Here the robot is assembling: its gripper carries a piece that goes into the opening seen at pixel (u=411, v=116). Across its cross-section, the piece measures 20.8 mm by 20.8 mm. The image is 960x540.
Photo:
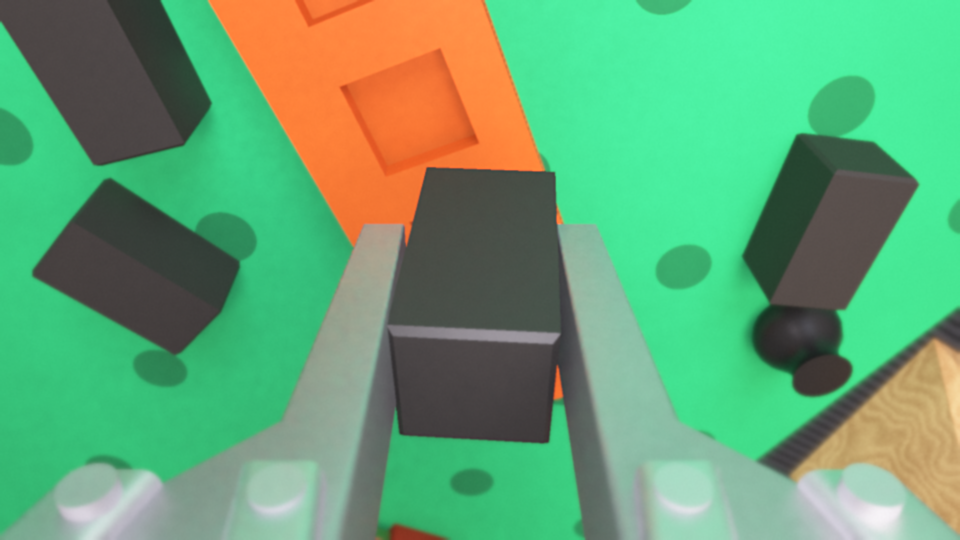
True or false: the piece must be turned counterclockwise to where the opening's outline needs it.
True
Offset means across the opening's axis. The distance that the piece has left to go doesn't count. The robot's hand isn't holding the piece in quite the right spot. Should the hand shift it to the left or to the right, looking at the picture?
It should shift it to the left.
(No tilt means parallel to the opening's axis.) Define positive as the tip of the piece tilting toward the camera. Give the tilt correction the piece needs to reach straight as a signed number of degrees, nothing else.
-3
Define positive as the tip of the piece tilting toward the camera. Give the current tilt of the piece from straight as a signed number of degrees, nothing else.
3
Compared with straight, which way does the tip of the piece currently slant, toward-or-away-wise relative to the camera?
Toward the camera
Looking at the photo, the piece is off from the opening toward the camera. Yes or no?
No
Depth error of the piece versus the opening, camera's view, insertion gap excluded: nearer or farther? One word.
farther
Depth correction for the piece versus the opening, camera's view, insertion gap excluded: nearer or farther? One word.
nearer
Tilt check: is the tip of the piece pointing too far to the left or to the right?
right
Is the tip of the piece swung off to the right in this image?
Yes.
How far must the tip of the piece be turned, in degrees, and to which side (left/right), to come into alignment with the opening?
6 degrees, left
